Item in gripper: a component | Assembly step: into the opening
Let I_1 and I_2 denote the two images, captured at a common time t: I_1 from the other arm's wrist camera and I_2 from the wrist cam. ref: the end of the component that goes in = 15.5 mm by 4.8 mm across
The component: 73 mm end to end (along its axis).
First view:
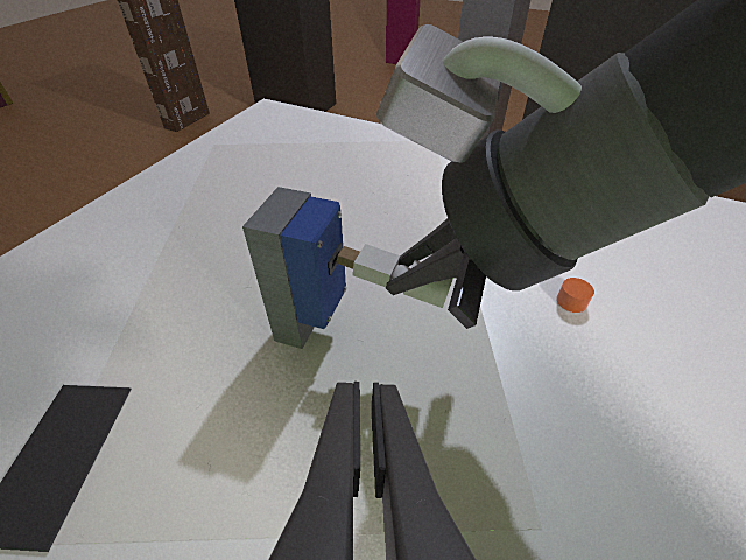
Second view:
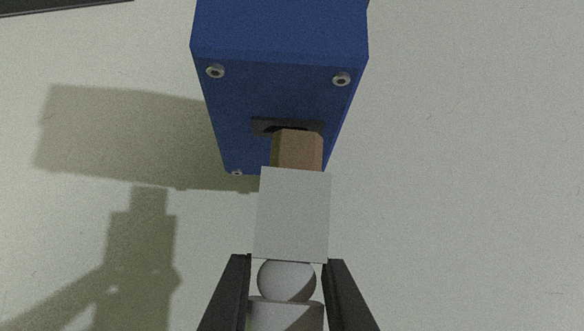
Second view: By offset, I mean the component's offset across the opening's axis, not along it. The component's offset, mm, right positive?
3.4 mm
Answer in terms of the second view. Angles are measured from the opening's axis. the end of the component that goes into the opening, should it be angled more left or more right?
left
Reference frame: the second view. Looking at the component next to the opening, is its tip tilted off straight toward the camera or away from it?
Its tip is tilted off toward the camera.
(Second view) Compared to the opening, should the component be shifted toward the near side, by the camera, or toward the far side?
Toward the far side, 2.7 mm.
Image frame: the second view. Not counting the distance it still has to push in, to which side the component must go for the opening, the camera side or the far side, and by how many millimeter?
To the far side, 2.7 mm.
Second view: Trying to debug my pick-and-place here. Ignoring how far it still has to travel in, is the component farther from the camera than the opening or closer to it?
Closer
